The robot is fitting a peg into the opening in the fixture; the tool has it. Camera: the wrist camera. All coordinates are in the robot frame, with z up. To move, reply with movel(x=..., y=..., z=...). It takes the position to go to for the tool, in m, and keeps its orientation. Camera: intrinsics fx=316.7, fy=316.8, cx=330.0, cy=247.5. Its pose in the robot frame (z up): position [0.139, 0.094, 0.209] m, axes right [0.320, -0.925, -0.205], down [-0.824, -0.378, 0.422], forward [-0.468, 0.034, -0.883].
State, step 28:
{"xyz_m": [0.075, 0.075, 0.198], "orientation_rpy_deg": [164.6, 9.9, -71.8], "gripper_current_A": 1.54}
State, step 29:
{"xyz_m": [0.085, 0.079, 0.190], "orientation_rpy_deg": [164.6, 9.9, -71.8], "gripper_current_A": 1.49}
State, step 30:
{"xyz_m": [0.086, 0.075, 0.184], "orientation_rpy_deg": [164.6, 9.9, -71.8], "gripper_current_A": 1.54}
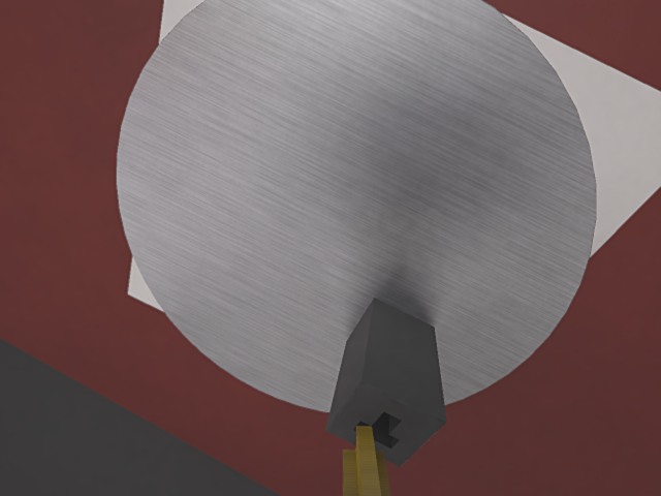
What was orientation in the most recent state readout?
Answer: [164.6, 9.9, -71.8]
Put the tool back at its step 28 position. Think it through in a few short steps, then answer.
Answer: Now at [0.086, 0.075, 0.184]
Move by [-0.011, 0.000, 0.014]
x: 0.086 - 0.011 = 0.075
y: 0.075 + 0.000 = 0.075
z: 0.184 + 0.014 = 0.198
Final answer: movel(x=0.075, y=0.075, z=0.198)
